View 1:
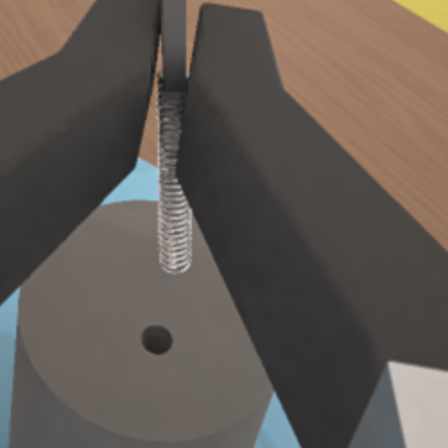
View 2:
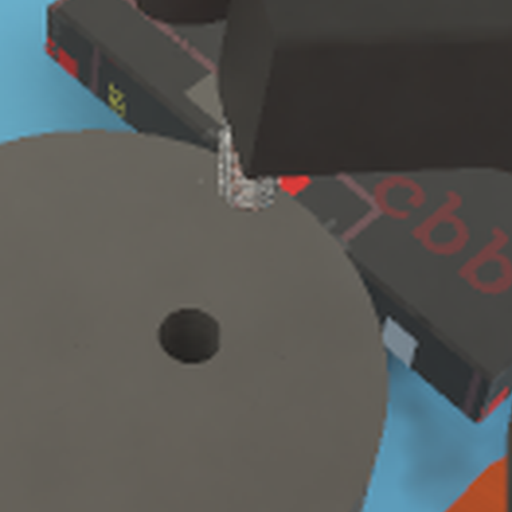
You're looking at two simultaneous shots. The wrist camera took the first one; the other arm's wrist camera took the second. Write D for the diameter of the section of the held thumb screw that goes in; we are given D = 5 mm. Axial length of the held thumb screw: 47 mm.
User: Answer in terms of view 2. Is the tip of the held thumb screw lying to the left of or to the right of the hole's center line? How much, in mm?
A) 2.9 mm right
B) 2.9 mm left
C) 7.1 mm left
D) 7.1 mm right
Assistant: A
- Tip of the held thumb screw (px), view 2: [248, 184]
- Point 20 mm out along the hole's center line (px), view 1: [174, 259]
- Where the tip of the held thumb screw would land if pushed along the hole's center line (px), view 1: [154, 355]
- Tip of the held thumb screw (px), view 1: [174, 263]
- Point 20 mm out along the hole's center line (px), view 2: [208, 208]
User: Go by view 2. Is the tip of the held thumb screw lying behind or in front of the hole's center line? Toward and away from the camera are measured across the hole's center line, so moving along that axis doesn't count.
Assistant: Behind
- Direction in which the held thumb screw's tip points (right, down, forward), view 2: [-0.02, 0.46, 0.89]
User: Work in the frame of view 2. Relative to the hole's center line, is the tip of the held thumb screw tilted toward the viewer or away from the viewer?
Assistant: Away
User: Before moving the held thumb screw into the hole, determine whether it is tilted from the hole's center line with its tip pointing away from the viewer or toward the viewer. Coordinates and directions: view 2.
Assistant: Away
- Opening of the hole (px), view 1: [156, 339]
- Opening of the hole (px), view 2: [190, 335]
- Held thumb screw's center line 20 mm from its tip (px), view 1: [174, 153]
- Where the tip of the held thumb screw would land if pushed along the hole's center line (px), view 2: [224, 330]
